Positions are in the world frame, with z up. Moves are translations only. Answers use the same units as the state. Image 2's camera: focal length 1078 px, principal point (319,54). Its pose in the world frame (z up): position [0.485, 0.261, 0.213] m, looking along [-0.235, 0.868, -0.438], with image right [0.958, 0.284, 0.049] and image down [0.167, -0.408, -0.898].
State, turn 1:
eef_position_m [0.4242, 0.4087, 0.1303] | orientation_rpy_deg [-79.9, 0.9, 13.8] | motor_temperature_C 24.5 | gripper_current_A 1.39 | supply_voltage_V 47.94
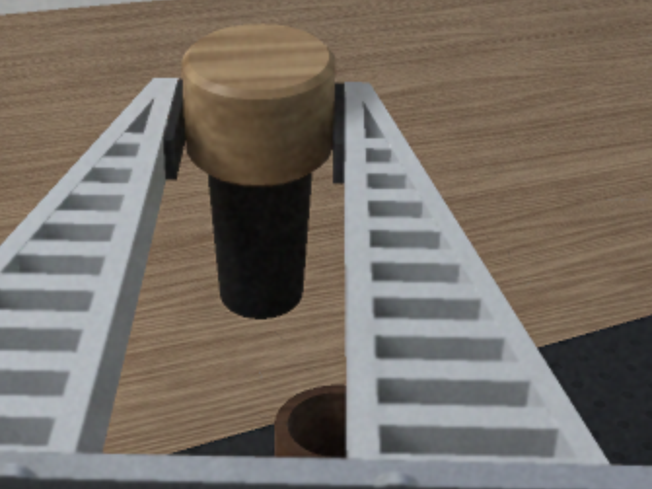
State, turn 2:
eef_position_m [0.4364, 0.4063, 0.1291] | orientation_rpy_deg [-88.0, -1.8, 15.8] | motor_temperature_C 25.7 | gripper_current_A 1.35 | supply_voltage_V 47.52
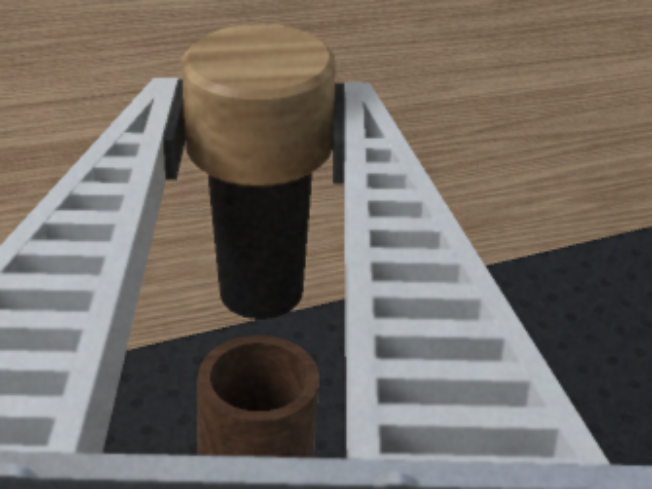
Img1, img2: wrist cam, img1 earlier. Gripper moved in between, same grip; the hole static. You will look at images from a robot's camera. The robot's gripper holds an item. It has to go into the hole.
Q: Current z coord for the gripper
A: 0.1291

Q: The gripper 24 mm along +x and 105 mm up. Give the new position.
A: [0.4604, 0.4063, 0.2341]

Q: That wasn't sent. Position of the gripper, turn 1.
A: [0.4242, 0.4087, 0.1303]
